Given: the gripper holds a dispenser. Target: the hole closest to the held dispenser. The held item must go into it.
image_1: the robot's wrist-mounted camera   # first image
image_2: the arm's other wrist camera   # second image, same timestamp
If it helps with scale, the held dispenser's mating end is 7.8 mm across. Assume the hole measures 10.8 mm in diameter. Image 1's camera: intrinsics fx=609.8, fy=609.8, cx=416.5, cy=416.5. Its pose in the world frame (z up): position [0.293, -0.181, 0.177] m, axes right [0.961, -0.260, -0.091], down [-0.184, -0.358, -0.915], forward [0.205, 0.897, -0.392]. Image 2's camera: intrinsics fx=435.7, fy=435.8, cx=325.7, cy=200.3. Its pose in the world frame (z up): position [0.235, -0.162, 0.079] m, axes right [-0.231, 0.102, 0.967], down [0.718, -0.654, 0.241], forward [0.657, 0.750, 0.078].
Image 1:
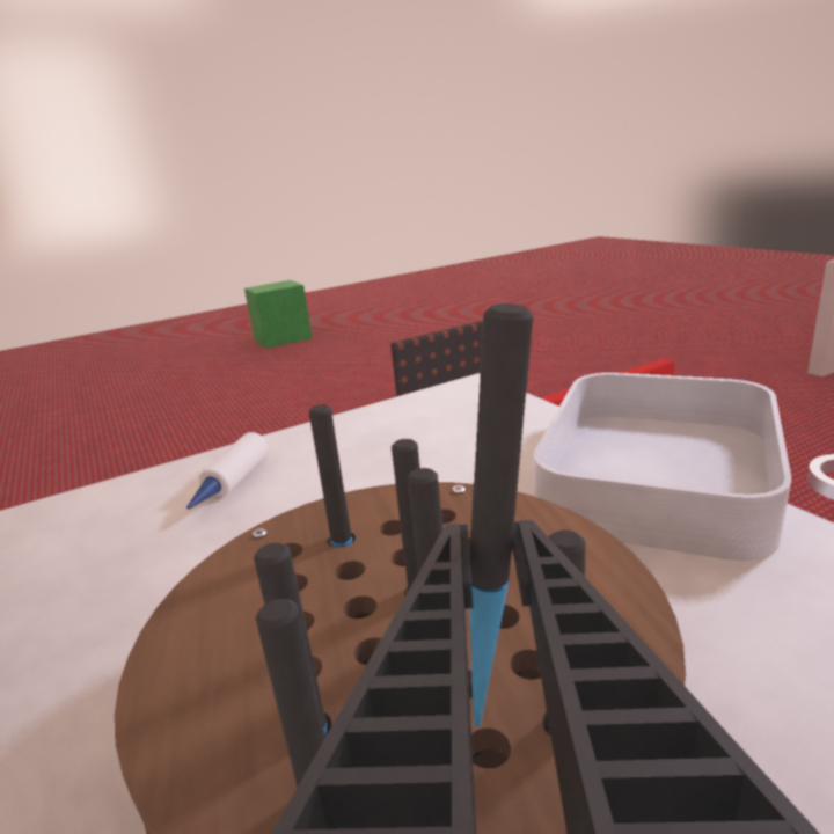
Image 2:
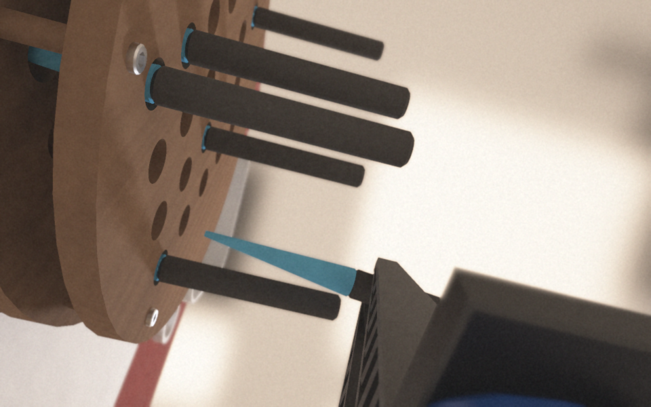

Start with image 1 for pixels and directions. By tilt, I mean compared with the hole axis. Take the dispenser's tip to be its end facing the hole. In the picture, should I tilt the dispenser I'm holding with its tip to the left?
No
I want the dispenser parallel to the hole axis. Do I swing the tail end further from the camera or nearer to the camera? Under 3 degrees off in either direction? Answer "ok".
ok
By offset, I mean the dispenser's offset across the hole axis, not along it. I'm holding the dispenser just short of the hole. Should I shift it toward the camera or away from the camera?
I should shift it away from the camera.
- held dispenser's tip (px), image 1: x=477, y=723
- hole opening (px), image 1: x=487, y=747
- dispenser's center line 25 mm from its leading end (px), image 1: x=483, y=637
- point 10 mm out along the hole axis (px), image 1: x=485, y=717
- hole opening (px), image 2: x=159, y=220
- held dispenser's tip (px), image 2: x=205, y=233
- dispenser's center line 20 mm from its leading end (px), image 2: x=279, y=258
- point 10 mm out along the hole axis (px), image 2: x=197, y=229
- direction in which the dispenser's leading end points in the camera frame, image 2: [-0.94, -0.33, -0.12]
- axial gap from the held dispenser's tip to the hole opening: 13.0 mm
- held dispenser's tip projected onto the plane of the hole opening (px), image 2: x=153, y=221
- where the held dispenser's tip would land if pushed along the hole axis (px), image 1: x=480, y=764
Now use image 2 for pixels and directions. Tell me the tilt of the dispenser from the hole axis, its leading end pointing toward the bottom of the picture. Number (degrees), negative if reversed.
-5
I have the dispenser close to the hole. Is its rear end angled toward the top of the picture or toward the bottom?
Bottom
